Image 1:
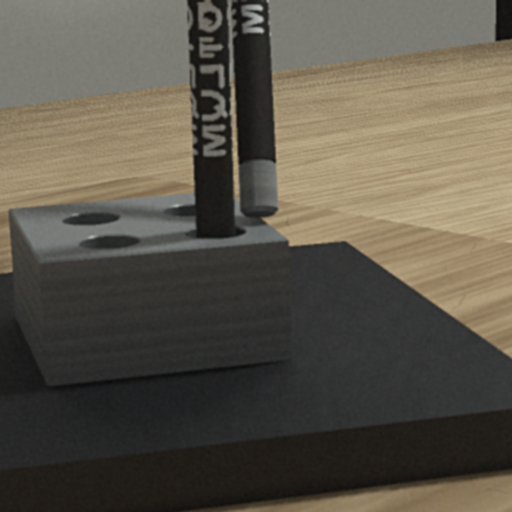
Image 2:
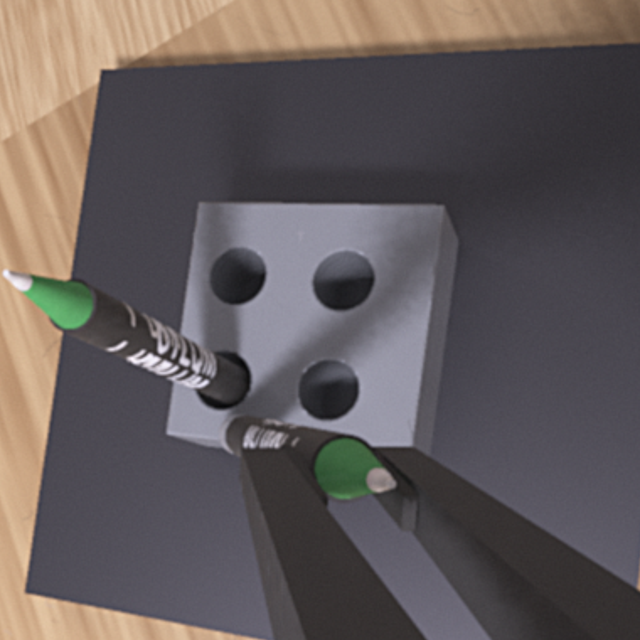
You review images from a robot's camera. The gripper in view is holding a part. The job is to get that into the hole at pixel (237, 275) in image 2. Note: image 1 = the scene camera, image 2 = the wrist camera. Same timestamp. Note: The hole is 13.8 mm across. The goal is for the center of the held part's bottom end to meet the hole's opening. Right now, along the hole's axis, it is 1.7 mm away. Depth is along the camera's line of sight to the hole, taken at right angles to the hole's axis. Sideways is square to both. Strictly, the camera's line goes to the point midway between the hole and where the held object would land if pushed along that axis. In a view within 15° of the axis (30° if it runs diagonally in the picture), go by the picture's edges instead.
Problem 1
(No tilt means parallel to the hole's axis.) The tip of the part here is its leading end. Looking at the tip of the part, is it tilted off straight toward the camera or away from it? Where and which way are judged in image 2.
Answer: Away
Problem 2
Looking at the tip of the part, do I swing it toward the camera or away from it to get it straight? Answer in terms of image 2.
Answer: Toward
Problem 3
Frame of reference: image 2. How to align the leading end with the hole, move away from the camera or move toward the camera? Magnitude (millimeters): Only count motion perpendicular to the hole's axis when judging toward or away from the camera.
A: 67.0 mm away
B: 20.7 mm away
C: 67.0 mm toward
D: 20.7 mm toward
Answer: B
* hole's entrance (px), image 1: [108, 241]
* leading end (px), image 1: [259, 214]
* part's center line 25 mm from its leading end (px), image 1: [254, 111]
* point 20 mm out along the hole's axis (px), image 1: [104, 153]
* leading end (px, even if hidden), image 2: [237, 433]
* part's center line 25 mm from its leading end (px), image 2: [254, 439]
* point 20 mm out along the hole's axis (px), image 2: [209, 252]
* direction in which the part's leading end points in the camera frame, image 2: [0.00, -0.06, 1.00]
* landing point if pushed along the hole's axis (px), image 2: [240, 434]
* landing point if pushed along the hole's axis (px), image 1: [259, 221]
